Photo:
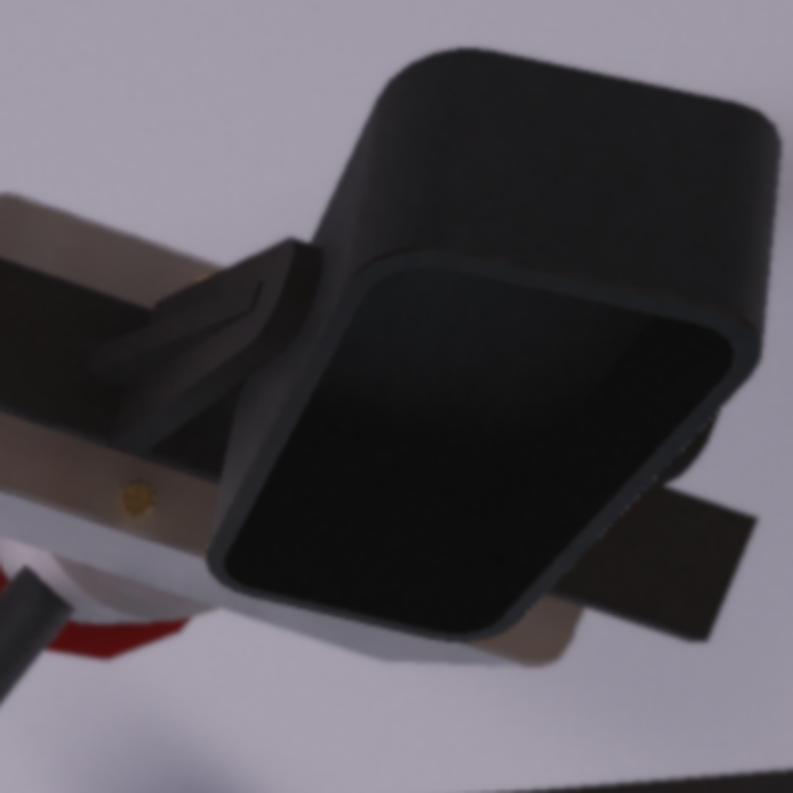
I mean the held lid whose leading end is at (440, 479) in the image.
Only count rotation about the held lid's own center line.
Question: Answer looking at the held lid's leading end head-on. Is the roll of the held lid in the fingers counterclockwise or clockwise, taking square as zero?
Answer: counterclockwise

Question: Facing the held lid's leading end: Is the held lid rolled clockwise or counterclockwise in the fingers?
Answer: counterclockwise
